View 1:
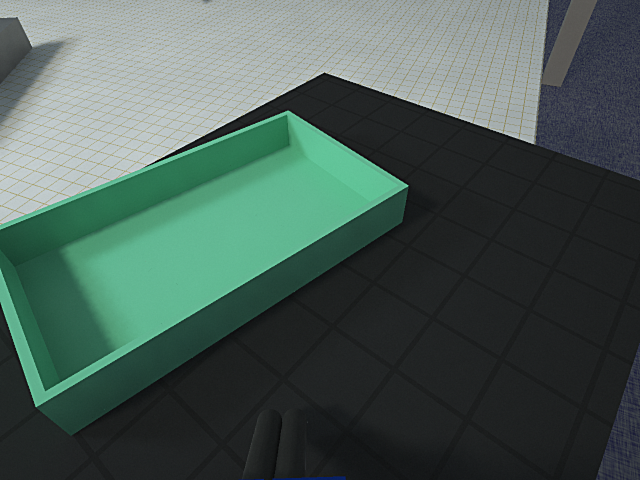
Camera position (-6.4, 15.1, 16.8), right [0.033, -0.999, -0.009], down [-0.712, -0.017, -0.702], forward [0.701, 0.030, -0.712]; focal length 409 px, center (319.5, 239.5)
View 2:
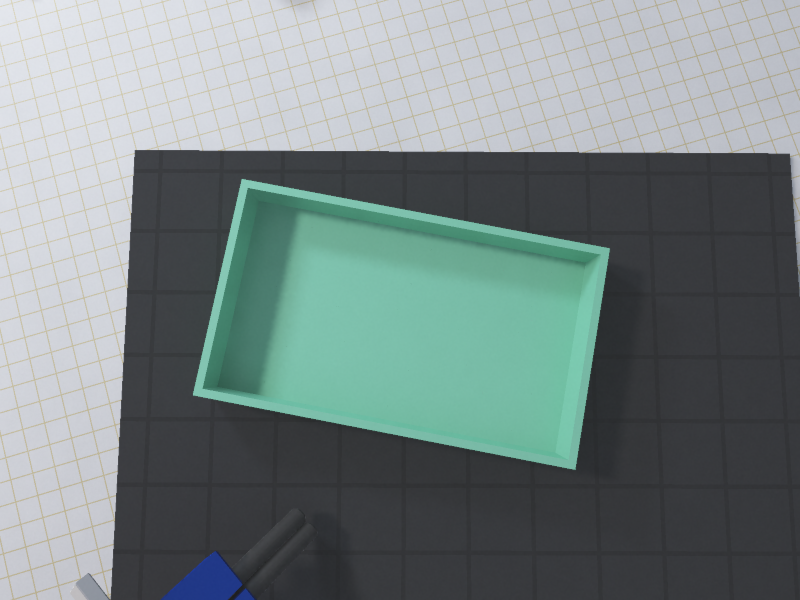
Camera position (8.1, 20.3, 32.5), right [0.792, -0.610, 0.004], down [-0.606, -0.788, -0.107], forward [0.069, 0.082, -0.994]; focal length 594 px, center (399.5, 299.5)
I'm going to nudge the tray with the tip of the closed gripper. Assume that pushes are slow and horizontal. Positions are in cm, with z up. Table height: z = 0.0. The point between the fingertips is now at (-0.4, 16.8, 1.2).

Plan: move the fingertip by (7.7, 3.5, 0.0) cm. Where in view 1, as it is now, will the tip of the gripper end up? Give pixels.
(228, 262)

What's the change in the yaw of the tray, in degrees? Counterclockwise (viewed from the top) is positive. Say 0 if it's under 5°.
0

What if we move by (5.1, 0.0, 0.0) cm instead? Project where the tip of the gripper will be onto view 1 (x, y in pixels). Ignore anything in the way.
(293, 306)
